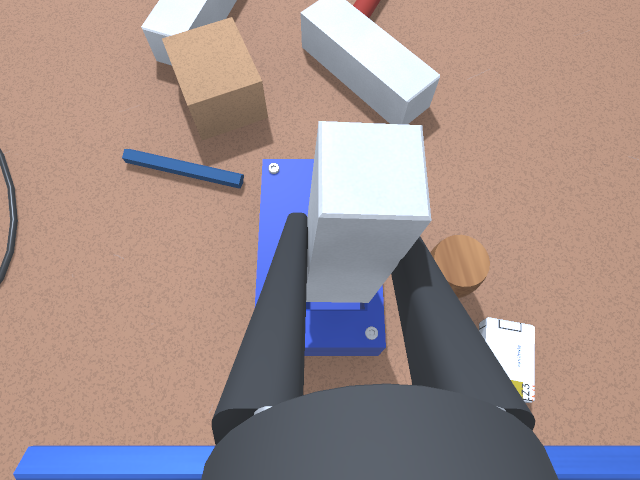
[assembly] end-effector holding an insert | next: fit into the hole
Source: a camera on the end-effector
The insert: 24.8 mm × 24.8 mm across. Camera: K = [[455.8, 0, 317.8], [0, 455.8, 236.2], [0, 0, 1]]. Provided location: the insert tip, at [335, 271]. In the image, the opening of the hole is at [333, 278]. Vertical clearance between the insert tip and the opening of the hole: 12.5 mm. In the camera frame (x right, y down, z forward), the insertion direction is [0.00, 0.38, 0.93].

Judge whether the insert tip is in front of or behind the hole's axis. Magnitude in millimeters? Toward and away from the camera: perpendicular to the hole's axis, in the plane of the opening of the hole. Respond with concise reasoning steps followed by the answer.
Leading end at [335, 271], hole at [333, 278]
Gap along the axis ≈ 12.5 mm
Pushed straight in, it lands at [334, 280]
Its miss has a component of 2.0 px toward the viewer
Scale that way ≈ 2.3 px/mm
Offset = 2.0 / 2.3 = 0.9 mm
Final answer: in front, 0.9 mm

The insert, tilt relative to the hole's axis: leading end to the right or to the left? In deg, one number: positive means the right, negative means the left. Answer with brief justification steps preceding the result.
Leading end at [335, 271]
50 mm back along its center line: [353, 221]
If it were straight, that would be at [342, 219]
The difference has a component of 12.2 px to the right
At about 3.46 px/mm, that's 12.2 / 3.46 = 3.5 mm
Its rear end leans asin(3.5 / 50) = 4° that way, so its leading end points to the left
Final answer: -4

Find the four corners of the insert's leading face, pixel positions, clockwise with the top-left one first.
[306, 243], [364, 244], [366, 301], [305, 300]

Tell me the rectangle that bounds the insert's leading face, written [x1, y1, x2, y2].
[305, 243, 366, 301]

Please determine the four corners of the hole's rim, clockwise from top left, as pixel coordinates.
[303, 249], [362, 249], [365, 308], [302, 308]

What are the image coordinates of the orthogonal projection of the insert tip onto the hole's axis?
[334, 269]
